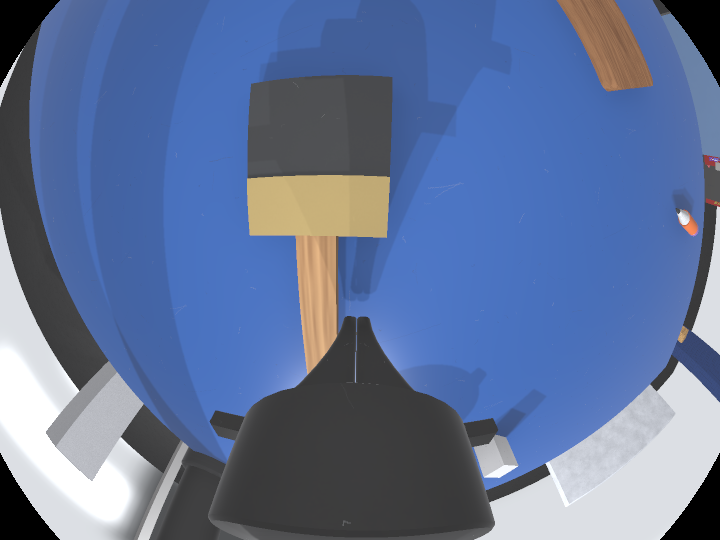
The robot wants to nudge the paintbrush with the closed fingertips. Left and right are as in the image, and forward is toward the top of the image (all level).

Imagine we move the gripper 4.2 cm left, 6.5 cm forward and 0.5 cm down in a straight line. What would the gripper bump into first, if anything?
The paintbrush
